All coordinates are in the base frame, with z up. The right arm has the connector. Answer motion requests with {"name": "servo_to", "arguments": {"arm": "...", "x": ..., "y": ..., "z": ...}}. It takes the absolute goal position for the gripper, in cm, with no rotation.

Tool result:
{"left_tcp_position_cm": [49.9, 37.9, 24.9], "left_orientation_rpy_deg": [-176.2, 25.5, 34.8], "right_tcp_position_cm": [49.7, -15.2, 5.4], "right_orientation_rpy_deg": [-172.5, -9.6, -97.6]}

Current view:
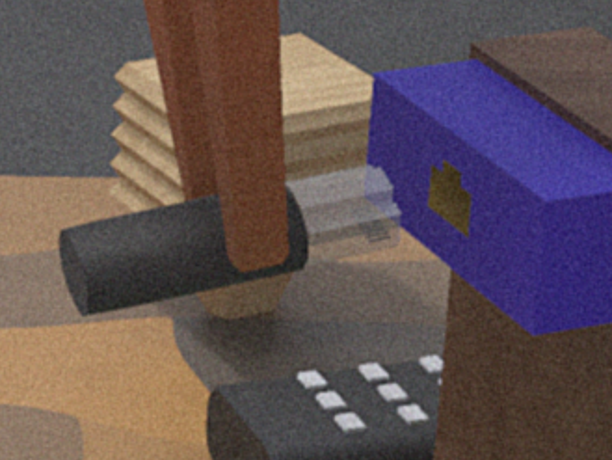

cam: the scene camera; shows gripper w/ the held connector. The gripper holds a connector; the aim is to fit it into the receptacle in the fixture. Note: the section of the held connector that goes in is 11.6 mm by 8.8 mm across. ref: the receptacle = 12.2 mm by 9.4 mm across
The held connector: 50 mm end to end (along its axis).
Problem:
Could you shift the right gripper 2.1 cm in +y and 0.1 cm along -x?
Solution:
{"name": "servo_to", "arguments": {"arm": "right", "x": 49.6, "y": -13.1, "z": 5.4}}
